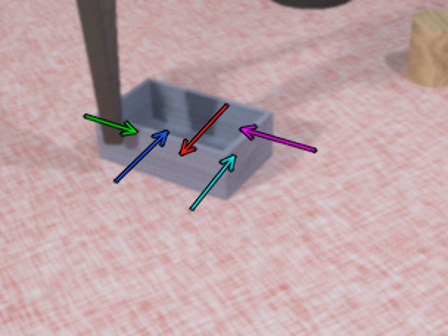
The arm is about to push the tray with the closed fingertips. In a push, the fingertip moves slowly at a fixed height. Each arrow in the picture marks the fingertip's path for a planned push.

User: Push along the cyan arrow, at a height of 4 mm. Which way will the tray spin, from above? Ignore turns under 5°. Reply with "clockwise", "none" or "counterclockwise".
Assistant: counterclockwise
